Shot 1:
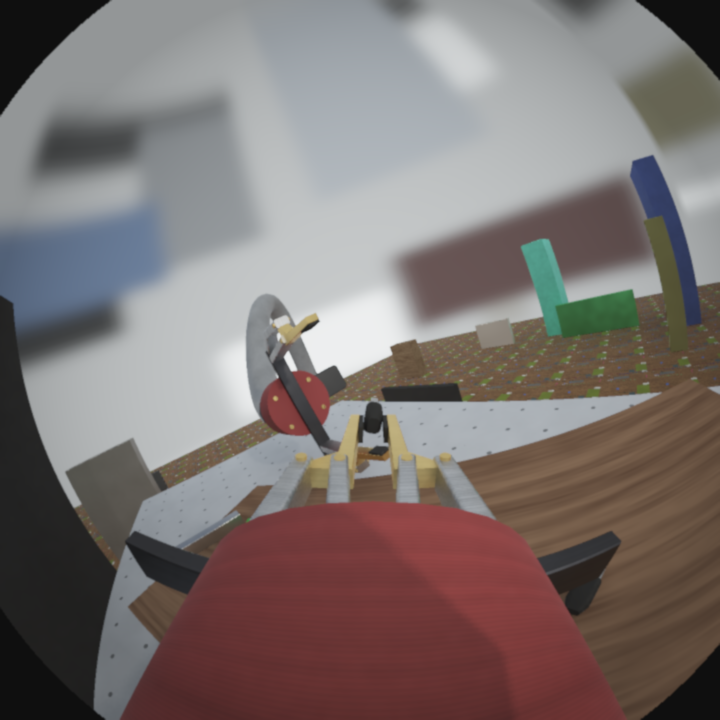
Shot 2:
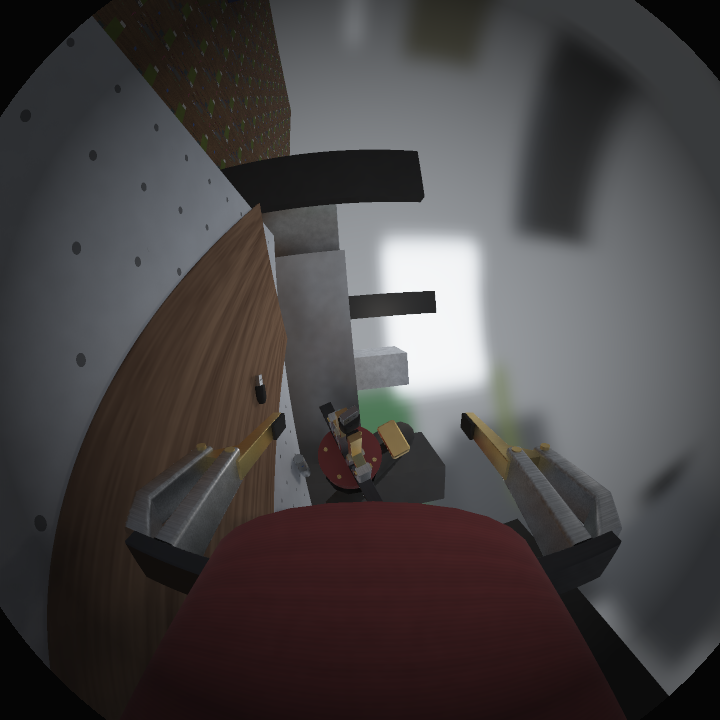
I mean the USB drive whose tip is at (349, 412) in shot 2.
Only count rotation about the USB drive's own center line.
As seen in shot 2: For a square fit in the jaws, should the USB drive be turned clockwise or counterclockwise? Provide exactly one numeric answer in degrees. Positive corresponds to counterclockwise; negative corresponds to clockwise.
-10
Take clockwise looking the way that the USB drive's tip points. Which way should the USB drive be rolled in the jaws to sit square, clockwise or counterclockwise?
Counterclockwise
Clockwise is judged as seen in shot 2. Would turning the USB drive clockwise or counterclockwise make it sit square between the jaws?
Clockwise
